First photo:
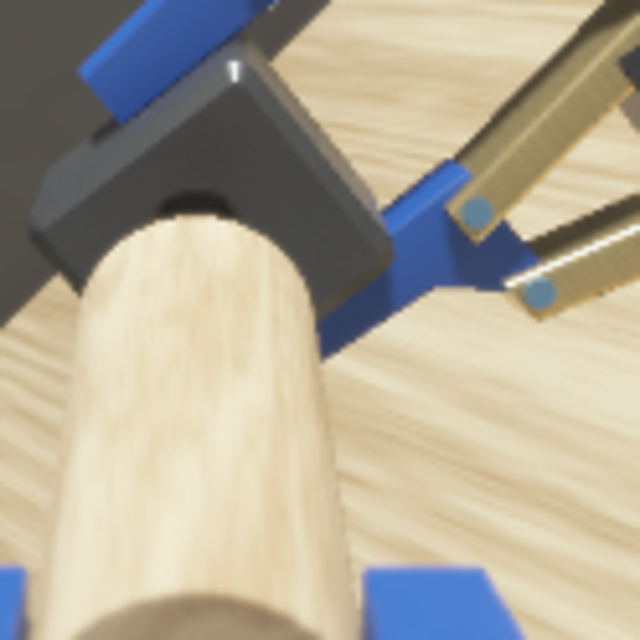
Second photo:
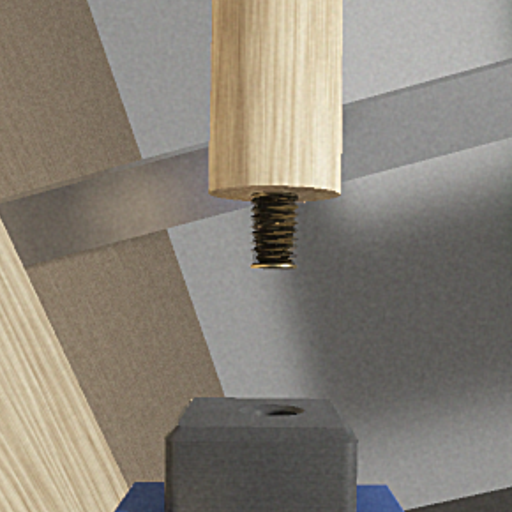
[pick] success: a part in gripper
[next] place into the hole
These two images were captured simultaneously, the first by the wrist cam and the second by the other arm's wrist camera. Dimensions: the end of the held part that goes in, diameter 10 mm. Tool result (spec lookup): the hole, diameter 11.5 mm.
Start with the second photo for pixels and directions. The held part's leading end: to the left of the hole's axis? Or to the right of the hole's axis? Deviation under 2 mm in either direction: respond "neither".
neither

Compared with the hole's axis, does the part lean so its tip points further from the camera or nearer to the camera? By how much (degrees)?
0°

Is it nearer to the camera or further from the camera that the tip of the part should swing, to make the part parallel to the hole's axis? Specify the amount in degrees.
0°

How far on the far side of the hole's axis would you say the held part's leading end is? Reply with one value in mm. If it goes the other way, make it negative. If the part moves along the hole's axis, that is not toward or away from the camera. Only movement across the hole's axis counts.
0

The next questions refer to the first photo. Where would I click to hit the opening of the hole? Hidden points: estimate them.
(196, 237)

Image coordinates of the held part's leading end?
(196, 296)

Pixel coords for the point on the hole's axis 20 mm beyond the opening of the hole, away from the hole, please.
(196, 276)

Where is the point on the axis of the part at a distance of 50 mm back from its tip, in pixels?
(195, 435)

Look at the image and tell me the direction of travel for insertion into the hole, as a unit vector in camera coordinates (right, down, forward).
[-0.02, -0.23, 0.97]

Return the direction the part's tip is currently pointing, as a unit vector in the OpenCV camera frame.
[-0.02, -0.23, 0.97]

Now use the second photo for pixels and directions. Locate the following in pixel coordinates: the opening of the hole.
(271, 410)

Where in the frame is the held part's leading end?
(273, 268)

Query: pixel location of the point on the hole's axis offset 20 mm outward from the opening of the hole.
(273, 313)

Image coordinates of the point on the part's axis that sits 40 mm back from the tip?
(276, 64)

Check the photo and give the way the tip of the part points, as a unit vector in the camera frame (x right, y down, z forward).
[-0.01, 1.00, 0.10]

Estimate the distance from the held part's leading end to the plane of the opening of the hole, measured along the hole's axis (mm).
29 mm

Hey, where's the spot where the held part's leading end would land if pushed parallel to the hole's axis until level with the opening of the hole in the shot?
(271, 410)

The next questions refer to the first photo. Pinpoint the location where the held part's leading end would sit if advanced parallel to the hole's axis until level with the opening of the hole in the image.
(196, 237)

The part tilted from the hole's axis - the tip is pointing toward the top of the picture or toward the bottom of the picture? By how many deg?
0°
